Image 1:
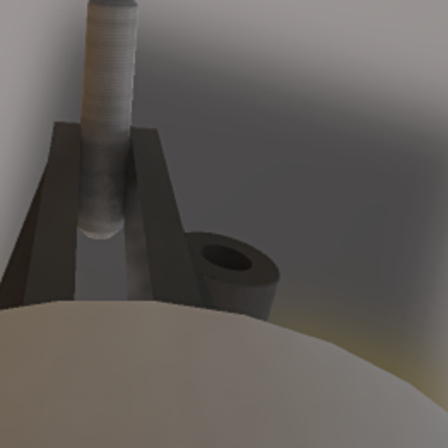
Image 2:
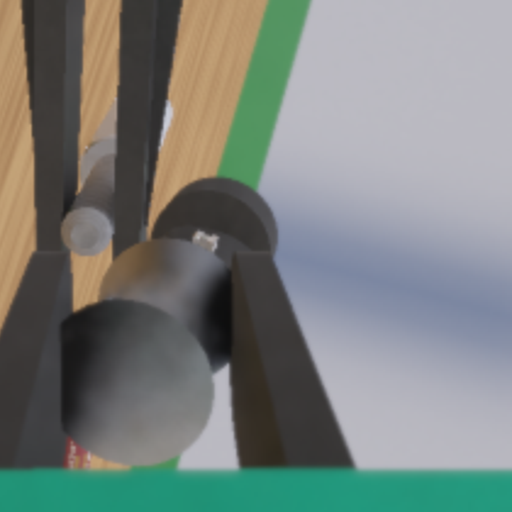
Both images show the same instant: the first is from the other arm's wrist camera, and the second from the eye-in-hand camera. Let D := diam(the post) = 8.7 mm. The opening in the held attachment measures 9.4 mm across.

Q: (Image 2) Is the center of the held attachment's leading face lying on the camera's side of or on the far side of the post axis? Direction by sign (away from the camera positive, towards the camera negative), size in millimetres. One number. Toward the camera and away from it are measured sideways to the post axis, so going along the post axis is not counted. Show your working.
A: Image 2: leading end at [219, 233], post at [84, 235]
Image 1: leading end at [225, 257], post at [98, 234]
Let g be the gap along the axis, d the offset away from image 2's camera, and s the offset to the right in image 2
s ≈ 21.4 mm
In image 2 it looks -9.5 mm out along the axis: 0.32 g + 0.93 d - 0.16 s = -9.5
In image 1 it looks 2.3 mm out along the axis: 0.92 g - 0.39 d - 0.09 s = 2.3
Solving: g = 1.6 mm, d = -7.1 mm
Answer: -7.1

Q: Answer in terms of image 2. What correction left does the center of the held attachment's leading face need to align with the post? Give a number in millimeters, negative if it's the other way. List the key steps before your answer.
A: Leading end at [219, 233], post at [84, 235]
Gap along the axis ≈ 1.7 mm
Pushed straight on, it lands at [219, 230]
Its miss has a component of 128.9 px right
Scale that way ≈ 6.01 px/mm
Offset = 128.9 / 6.01 = 21.4 mm
Answer: 21.4

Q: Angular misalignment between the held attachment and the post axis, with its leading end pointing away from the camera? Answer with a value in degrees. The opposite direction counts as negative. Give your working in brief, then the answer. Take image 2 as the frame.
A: If it were straight, the held attachment would be seen about 17° from end-on
It's seen about 20° from end-on
Its tail end leans 20 - 17 = 3° away from the camera, so its leading end points towards the camera
Answer: -3

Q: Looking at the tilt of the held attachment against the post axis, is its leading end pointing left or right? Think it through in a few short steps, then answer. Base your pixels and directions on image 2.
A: Leading end at [219, 233]
50 mm back along its center line: [145, 353]
If it were straight, that would be at [210, 353]
The difference has a component of 62.2 px left
At about 8.16 px/mm, that's 62.2 / 8.16 = 7.6 mm
Its tail end leans asin(7.6 / 50) = 9° that way, so its leading end points right
Answer: Right
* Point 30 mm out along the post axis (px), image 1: [88, 387]
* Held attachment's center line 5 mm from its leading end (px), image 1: [218, 282]
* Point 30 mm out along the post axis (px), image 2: [55, 298]
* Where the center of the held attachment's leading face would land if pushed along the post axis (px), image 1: [226, 248]
